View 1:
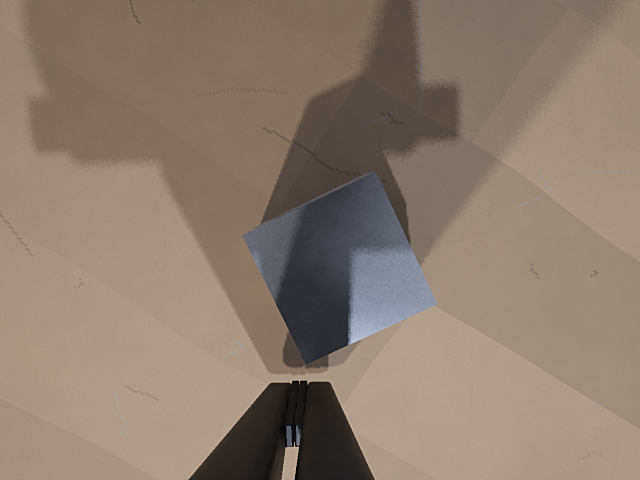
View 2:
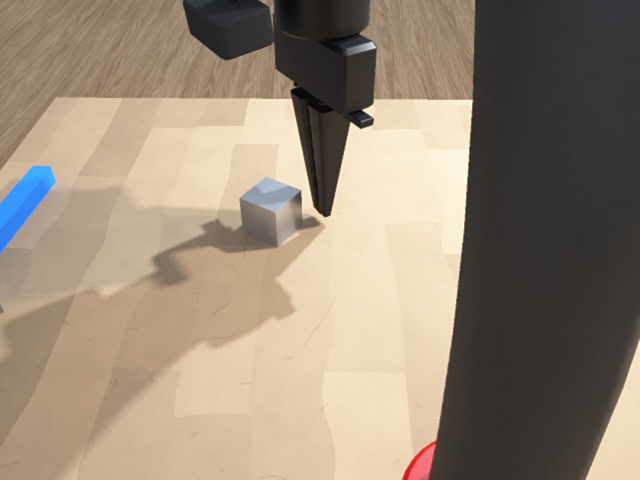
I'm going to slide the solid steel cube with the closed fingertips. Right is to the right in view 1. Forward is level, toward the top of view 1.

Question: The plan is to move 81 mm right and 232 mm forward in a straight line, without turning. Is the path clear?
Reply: No
